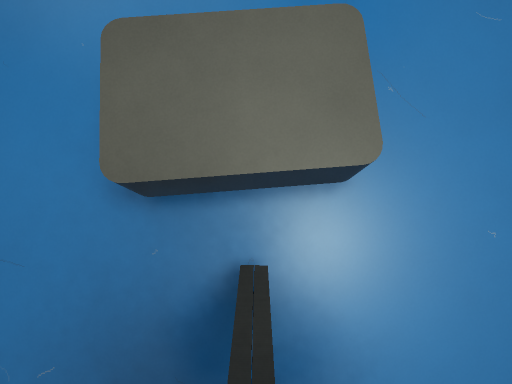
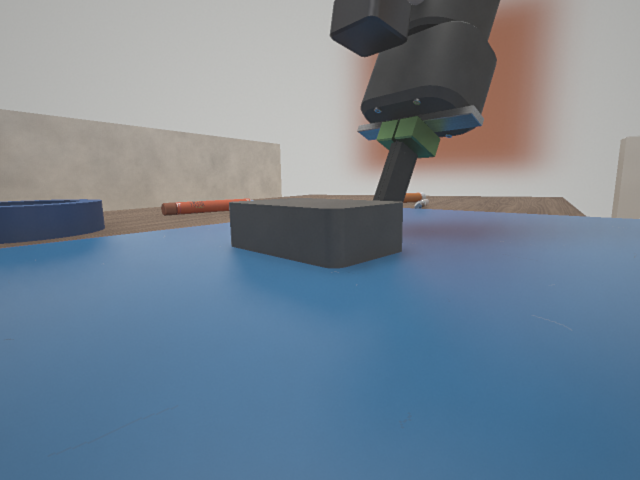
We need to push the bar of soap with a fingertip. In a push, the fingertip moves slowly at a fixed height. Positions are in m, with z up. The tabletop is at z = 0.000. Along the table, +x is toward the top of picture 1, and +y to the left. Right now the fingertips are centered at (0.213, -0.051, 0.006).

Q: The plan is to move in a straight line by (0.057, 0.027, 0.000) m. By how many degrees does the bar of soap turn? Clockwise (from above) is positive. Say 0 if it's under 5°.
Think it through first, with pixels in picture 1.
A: The push goes from (253, 291) to (182, 136).
In picture 1, it goes mostly up.
The center of mass is at (239, 106). Projected to the push's height, it's at (240, 114).
The push's line passes left of the center of mass.
Pushing up, left of the center of mass, turns it clockwise.
Answer: 30

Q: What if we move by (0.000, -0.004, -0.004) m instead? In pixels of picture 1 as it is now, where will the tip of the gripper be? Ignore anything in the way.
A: (264, 289)

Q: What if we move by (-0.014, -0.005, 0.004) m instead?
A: (268, 336)

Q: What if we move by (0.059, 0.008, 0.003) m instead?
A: (232, 129)
